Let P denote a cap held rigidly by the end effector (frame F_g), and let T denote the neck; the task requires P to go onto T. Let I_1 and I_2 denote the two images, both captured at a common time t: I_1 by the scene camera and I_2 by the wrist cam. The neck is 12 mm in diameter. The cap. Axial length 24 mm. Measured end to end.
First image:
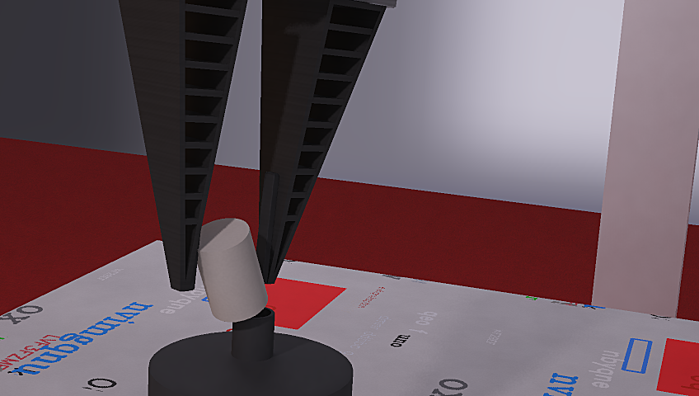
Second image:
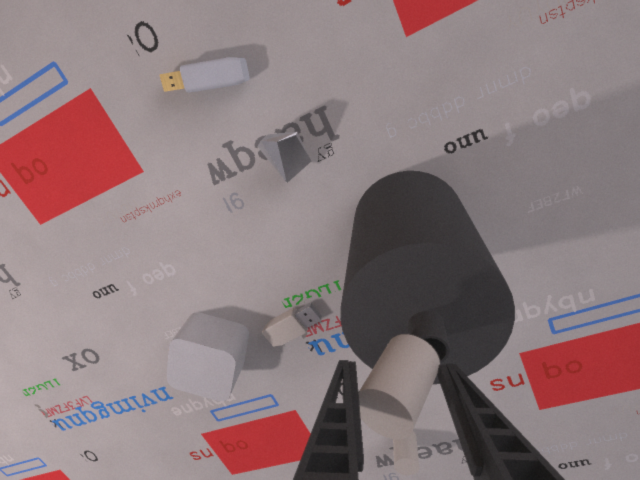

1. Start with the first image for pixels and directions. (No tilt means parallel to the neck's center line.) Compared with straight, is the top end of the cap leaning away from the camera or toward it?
Toward
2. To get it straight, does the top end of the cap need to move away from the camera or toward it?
Away
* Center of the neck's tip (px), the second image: (430, 351)
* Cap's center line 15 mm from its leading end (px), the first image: (227, 261)
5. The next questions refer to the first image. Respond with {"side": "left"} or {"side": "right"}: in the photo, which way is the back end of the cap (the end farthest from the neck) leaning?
{"side": "left"}
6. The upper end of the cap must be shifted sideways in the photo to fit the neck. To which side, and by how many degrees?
Right, 15°
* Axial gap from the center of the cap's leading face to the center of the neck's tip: 3 mm
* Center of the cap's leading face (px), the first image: (239, 304)
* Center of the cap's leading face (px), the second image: (413, 356)
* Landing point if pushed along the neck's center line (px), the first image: (239, 315)
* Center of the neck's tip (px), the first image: (254, 311)
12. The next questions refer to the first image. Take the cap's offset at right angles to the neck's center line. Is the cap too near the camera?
Yes
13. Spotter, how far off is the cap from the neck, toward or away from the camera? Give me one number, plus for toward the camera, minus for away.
+4 mm
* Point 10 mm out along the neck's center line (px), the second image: (434, 374)
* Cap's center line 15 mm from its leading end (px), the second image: (395, 390)
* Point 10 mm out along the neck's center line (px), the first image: (255, 278)
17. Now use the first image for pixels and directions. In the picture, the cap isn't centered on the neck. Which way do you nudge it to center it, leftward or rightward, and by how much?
Rightward, 4 mm
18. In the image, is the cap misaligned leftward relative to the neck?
Yes
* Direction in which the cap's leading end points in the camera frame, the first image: [0.18, 0.84, 0.51]
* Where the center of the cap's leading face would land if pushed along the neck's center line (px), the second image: (412, 349)
